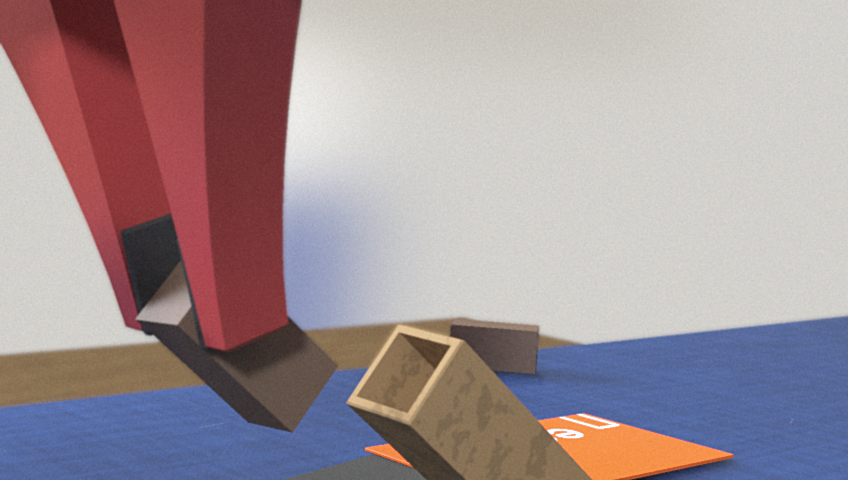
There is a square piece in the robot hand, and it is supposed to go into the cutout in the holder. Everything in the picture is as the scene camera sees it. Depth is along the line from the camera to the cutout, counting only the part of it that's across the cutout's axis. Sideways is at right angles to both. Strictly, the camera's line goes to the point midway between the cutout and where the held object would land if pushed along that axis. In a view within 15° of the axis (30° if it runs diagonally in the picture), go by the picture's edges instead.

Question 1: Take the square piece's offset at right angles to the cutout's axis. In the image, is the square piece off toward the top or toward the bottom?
Bottom

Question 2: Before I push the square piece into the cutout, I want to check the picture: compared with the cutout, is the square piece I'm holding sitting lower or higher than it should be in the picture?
lower

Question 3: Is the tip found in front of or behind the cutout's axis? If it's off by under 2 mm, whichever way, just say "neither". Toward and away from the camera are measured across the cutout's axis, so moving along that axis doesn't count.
Behind

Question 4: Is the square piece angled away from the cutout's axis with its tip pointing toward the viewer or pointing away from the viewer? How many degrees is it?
5.9 degrees toward

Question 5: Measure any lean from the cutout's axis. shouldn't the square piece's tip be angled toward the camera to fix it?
no

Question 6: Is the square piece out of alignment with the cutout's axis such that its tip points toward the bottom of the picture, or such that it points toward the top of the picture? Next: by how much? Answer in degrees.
0.7 degrees down

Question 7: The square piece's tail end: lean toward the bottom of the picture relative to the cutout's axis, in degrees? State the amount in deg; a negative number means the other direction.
-0.7

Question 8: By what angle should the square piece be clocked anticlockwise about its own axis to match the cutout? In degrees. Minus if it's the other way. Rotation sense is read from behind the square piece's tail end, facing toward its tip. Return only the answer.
-3.0

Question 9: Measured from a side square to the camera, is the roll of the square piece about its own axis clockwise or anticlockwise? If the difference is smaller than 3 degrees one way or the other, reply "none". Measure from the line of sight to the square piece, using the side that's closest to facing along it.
Anticlockwise

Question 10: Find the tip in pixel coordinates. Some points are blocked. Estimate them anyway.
(292, 394)

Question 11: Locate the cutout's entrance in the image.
(403, 371)

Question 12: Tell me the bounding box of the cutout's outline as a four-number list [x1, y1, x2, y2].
[356, 332, 451, 413]

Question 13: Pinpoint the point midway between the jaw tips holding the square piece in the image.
(205, 330)

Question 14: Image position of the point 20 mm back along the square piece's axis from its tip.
(220, 325)

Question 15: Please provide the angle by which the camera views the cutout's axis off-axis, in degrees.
52.0

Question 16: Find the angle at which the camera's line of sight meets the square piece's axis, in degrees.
60.4

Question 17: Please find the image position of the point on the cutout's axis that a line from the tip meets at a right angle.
(367, 335)

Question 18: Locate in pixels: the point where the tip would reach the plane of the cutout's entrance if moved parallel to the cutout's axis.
(329, 428)
